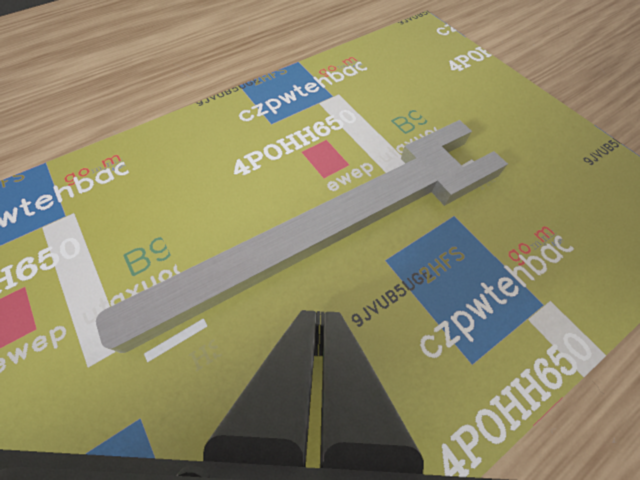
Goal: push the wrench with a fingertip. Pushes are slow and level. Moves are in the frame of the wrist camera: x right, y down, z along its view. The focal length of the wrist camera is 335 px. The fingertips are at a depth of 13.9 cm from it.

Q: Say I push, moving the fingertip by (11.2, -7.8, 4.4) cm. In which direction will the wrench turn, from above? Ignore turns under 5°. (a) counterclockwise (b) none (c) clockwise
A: b
